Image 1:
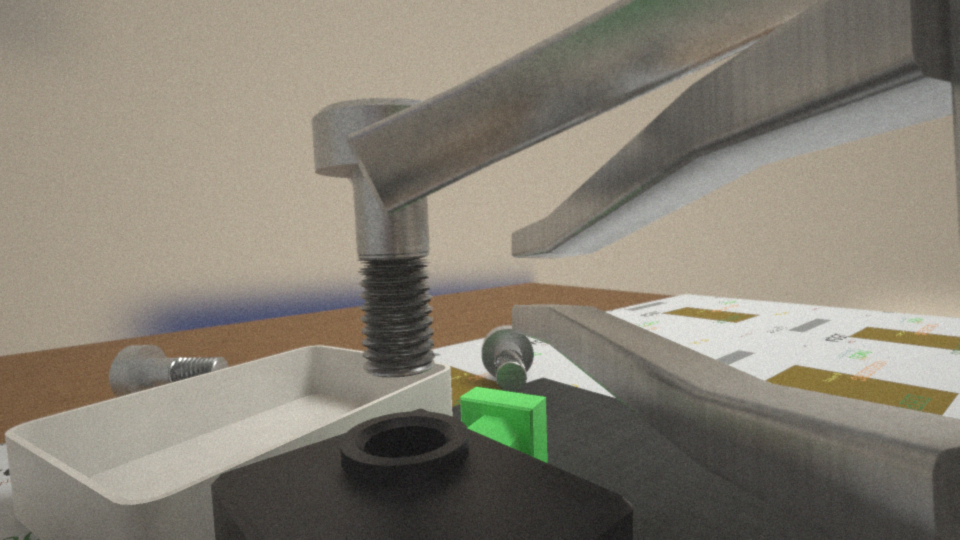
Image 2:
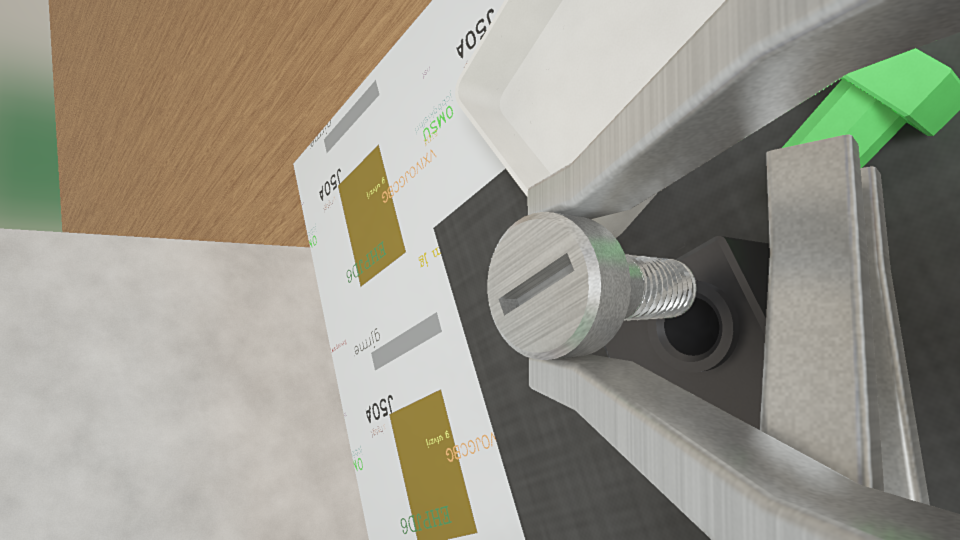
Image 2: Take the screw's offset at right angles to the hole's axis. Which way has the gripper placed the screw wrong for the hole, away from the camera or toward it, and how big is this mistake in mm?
Toward the camera, 1.3 mm.

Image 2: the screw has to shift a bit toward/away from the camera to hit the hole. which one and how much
away, 1.3 mm

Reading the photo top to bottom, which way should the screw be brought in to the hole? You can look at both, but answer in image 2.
Toward the bottom

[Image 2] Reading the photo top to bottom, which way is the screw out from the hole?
Toward the top

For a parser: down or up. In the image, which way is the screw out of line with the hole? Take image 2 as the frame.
up
